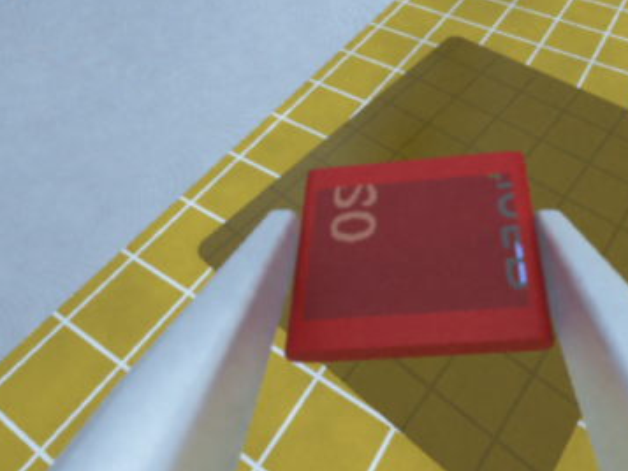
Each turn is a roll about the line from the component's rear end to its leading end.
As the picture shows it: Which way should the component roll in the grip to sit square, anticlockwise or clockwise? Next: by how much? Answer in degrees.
clockwise, 9°

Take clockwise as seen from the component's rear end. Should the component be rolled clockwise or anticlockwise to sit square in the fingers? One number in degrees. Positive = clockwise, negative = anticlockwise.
9

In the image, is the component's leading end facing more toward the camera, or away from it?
away
